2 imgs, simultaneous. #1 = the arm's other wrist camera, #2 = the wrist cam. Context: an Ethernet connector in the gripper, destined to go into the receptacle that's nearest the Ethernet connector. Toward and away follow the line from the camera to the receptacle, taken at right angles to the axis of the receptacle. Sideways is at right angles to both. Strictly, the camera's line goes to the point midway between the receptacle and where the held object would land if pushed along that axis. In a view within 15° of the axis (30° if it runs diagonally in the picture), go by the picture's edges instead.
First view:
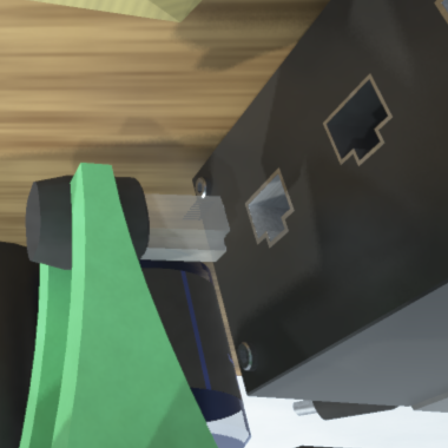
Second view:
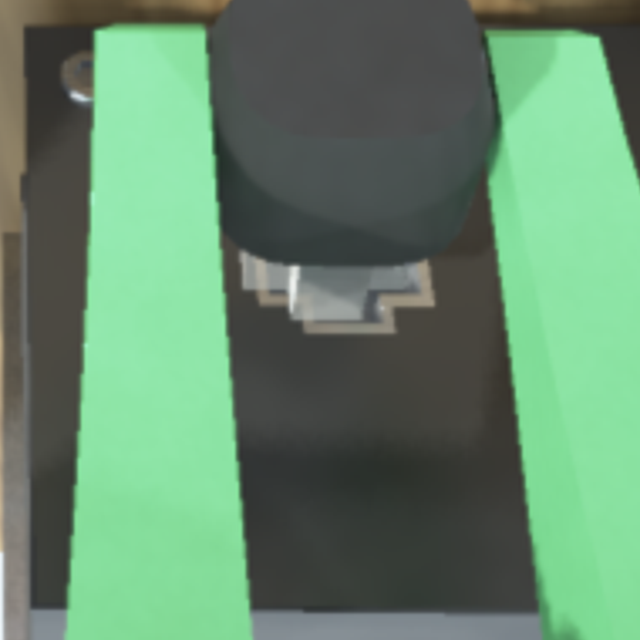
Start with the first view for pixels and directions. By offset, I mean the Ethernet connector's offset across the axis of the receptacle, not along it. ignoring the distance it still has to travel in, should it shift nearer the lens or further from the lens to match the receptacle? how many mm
nearer the lens, 1.1 mm

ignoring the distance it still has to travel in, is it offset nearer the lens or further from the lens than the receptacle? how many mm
further from the lens, 1.1 mm

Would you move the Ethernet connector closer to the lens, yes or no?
Yes

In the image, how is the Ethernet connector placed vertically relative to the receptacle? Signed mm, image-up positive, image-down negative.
-4.5 mm

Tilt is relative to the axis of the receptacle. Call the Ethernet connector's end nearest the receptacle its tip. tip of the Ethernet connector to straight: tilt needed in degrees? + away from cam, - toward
+2.1°

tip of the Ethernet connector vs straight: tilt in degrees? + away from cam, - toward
-2.1°

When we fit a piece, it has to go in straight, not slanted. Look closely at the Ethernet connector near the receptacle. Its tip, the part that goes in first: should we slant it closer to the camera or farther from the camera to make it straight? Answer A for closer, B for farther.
B

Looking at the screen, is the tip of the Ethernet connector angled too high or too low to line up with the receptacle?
Too high

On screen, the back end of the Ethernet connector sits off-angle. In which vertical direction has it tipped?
Down

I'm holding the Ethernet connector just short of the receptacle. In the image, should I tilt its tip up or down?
Down
